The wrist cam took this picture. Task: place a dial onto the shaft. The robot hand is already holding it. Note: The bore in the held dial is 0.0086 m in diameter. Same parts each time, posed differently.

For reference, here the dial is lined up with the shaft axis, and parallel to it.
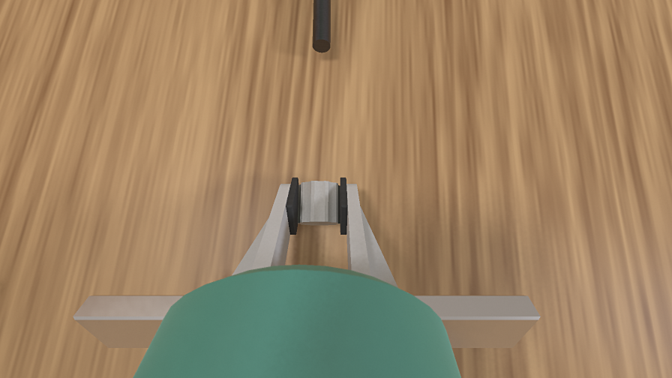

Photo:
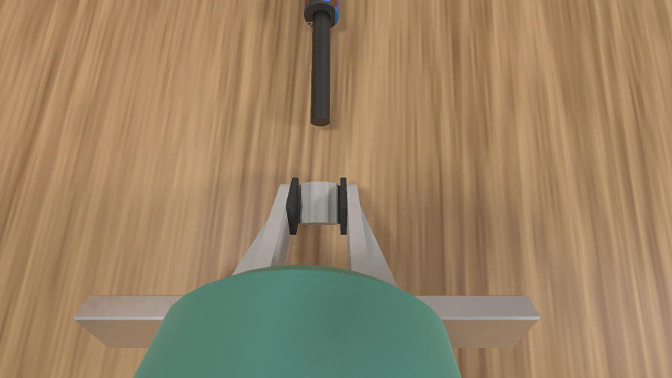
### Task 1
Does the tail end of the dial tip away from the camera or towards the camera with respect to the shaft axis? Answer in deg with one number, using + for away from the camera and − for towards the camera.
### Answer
0
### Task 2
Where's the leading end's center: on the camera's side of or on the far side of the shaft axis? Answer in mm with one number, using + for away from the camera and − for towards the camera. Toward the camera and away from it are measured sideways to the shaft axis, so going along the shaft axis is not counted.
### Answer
0
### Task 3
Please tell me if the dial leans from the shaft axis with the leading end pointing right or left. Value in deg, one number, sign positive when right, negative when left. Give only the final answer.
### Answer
0
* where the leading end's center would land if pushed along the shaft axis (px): [320, 122]
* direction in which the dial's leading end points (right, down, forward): [0.00, -0.98, 0.19]

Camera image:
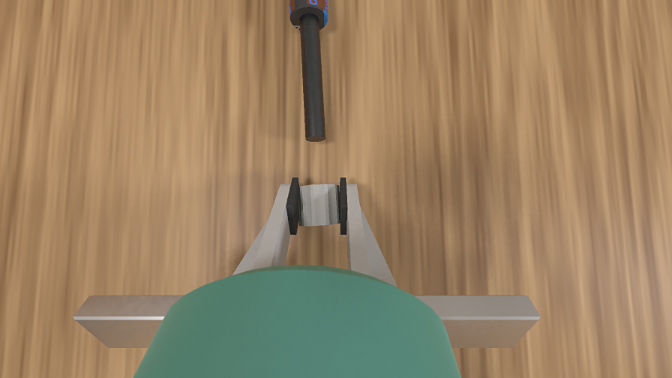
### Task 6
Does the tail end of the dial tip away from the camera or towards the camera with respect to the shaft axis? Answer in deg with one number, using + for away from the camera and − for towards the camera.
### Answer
0
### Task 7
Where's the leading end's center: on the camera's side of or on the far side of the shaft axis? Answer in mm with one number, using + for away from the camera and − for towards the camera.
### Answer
0
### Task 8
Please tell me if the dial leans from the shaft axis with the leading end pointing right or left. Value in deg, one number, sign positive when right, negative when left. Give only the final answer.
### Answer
0
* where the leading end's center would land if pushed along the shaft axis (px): [315, 139]
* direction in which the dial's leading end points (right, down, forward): [-0.06, -0.99, 0.09]

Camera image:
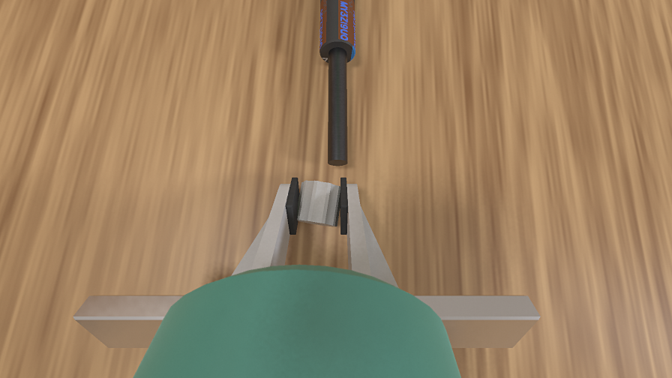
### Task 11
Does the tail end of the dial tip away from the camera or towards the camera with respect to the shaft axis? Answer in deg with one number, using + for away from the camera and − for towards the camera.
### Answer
+2
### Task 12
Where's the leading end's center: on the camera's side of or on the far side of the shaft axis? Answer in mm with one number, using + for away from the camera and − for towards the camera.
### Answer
0
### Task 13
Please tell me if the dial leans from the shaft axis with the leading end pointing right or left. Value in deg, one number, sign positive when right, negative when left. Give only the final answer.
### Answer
+9
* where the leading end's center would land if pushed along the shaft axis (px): [322, 162]
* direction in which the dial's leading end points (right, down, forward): [0.15, -0.97, 0.19]

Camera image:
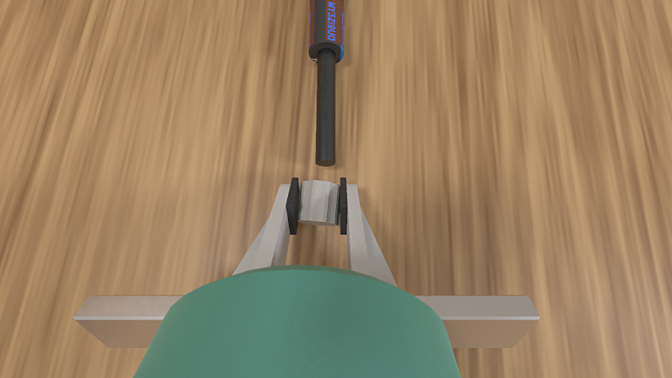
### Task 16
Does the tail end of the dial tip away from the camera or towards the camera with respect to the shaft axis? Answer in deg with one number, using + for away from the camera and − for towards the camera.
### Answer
0
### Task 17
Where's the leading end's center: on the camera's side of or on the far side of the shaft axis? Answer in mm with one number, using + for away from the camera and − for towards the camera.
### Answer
0
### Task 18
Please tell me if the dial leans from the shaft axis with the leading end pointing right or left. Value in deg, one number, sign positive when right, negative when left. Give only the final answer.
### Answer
+5
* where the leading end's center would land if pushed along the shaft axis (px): [321, 163]
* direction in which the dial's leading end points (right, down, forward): [0.09, -0.97, 0.23]

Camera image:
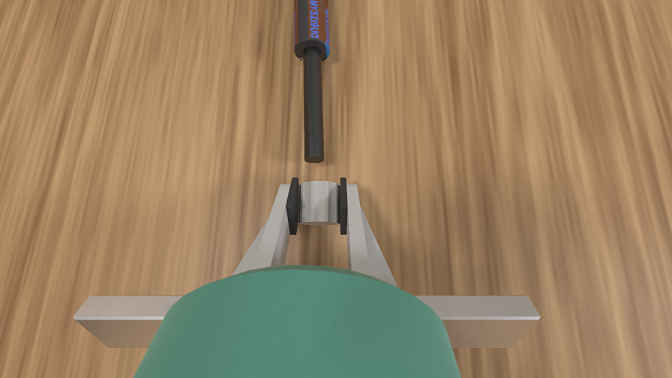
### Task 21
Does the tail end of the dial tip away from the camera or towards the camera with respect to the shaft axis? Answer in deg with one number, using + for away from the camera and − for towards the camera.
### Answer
+1
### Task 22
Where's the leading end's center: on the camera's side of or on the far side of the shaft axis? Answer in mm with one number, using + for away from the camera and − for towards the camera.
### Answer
0
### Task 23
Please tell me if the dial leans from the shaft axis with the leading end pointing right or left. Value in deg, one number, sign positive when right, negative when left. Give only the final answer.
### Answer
+2
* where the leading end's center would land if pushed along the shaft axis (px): [318, 159]
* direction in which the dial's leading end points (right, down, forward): [0.00, -0.98, 0.22]
